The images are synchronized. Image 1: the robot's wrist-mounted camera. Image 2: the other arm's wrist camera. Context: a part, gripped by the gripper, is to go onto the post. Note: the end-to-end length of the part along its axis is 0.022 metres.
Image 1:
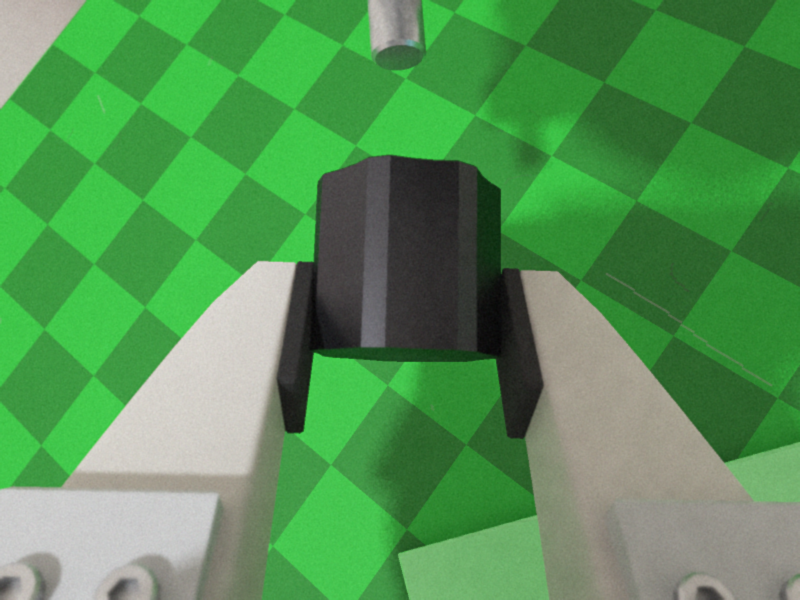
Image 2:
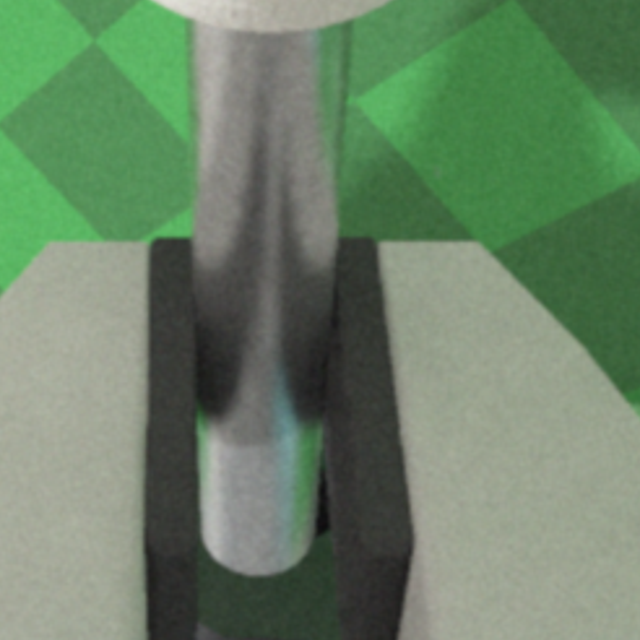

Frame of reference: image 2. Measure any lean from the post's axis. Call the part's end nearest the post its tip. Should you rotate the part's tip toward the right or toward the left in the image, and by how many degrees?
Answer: Toward the left, 6°

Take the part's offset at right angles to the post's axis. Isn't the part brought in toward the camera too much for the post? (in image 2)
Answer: No

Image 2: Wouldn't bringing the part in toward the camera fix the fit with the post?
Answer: Yes

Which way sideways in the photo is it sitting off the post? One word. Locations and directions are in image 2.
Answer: right
